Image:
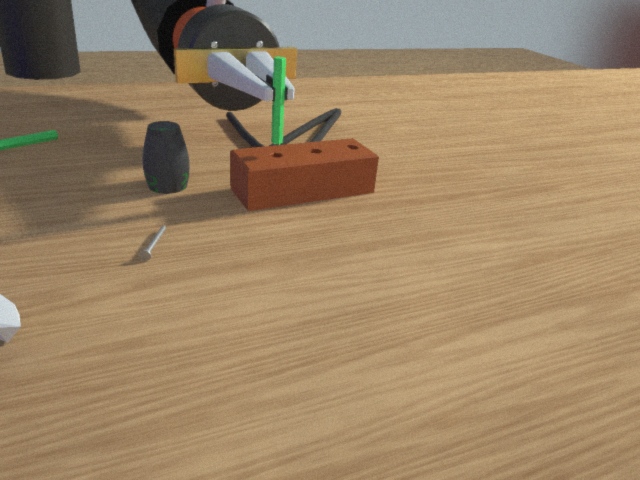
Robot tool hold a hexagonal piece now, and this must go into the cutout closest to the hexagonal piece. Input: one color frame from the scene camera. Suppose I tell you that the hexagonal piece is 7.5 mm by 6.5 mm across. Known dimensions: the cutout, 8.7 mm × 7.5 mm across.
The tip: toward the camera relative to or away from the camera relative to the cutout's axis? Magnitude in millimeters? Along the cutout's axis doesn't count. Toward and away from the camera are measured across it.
0.0 mm

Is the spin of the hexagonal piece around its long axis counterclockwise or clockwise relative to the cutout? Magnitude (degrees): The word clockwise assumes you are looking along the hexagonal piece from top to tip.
Can't tell exactly from this view: probably between 14° clockwise and 26° counterclockwise. I'd look again from closer, or from another side.

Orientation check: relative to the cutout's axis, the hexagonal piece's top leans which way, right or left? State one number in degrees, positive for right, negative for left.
0

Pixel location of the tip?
[276, 142]

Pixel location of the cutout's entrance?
[276, 155]

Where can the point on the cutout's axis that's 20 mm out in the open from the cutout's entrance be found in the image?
[277, 125]

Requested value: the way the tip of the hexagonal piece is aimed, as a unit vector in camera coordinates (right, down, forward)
[-0.07, 0.86, 0.50]

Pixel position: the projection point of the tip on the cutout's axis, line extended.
[276, 142]

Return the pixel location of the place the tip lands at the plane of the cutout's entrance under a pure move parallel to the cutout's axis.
[276, 155]

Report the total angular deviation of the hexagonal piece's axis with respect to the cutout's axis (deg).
0
